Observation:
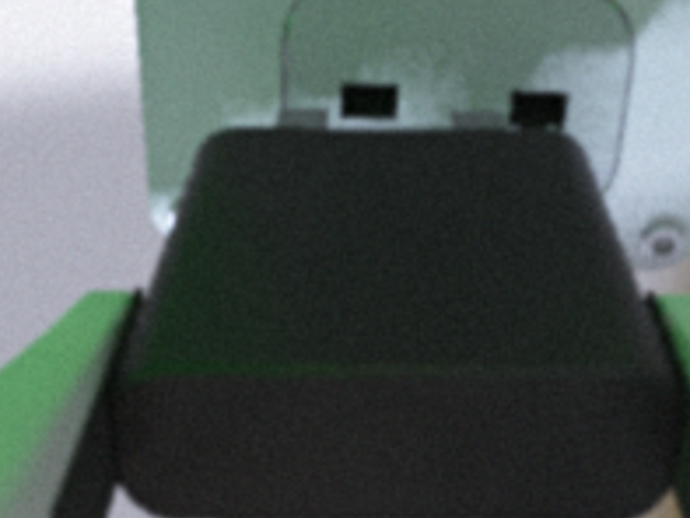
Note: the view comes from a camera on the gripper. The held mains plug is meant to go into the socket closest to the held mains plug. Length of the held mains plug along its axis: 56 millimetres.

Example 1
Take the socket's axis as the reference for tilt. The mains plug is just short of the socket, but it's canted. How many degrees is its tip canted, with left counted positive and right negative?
+2°
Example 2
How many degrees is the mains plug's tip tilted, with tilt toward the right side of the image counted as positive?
-2°
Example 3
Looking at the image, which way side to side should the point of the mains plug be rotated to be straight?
Right
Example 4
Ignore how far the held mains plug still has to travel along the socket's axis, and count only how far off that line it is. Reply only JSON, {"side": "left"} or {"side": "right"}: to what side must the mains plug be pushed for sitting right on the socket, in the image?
{"side": "right"}
